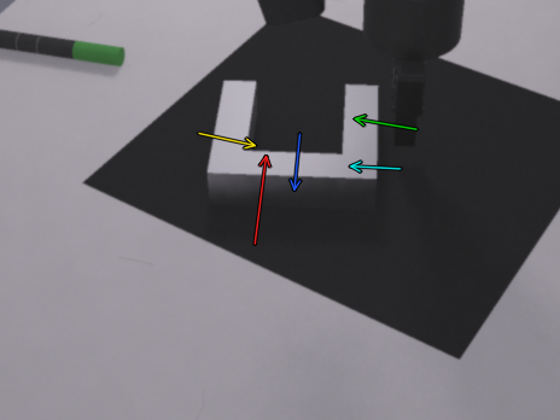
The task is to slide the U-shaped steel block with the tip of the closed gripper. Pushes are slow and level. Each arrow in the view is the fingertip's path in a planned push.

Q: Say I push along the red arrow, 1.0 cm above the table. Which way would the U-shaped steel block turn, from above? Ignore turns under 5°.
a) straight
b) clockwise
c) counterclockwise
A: b
